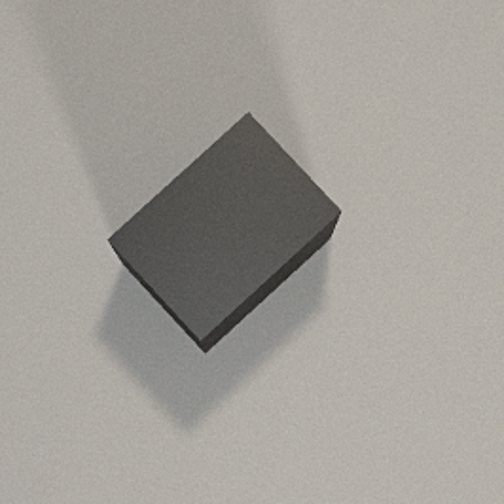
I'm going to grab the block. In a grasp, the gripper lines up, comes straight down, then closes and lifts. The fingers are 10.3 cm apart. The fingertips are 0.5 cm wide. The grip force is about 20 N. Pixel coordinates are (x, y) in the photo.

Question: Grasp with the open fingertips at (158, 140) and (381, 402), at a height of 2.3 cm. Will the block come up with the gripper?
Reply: Yes.
